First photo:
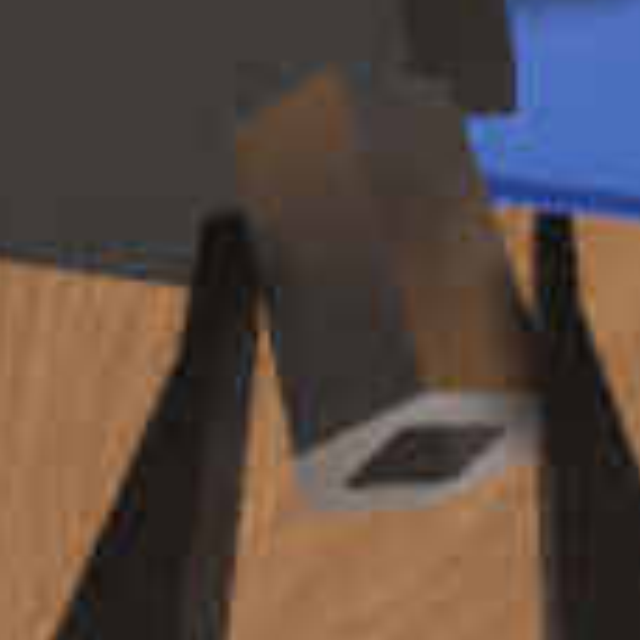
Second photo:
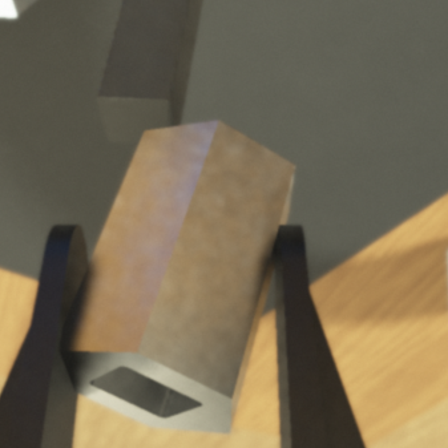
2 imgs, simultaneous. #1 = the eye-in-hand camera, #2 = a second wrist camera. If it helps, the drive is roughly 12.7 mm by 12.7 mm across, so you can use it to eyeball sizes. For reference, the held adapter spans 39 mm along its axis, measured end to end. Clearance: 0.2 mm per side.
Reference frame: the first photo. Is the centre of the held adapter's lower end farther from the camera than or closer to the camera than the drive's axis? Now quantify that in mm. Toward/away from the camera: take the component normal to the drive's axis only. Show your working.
The first photo: leading end at (345, 139), drive at (465, 89)
The second photo: leading end at (219, 171), drive at (138, 121)
Let g be the gap along the axis, d the offset away from the first photo's camera, and s the offset to the right in the first photo
s ≈ -14.9 mm
In the first photo it looks 3.9 mm out along the axis: 0.8 g + 0.6 d + 0.04 s = 3.9
In the second photo it looks 5.3 mm out along the axis: 0.8 g - 0.59 d + 0.14 s = 5.3
Solving: g = 7.4 mm, d = -2.4 mm
Final answer: 2.4 mm closer
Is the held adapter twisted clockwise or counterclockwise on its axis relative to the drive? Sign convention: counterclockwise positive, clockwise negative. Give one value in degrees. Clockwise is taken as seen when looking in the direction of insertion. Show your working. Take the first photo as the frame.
Across its leading end, its midline runs from (237, 125) to (443, 152)
Matched to the drive, that would run from (230, 168) to (457, 110)
So it's rolled about 34° clockwise
Final answer: -34
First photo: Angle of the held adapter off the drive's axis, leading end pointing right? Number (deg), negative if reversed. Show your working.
Leading end at (345, 139)
30 mm back along its center line: (405, 371)
If it were straight, that would be at (359, 380)
The difference has a component of 46.7 px right
At about 9.87 px/mm, that's 46.7 / 9.87 = 4.7 mm
Its rear end leans asin(4.7 / 30) = 9° that way, so its leading end points left
Final answer: -9
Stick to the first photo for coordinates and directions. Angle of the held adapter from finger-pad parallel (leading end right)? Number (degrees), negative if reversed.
-15
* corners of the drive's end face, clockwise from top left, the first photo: (409, 63), (515, 50), (517, 113), (418, 125)
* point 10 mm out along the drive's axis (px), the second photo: (127, 168)
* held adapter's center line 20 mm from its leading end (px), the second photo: (184, 275)
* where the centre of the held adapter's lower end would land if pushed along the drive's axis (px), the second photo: (223, 136)
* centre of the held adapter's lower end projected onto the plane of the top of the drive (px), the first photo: (342, 88)
